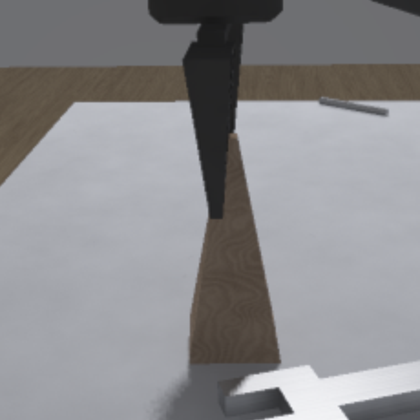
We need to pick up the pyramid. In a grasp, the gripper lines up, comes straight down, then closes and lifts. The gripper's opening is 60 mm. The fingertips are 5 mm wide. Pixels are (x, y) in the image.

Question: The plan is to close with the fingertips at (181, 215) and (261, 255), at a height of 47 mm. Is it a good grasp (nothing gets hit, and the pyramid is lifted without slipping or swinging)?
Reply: No.
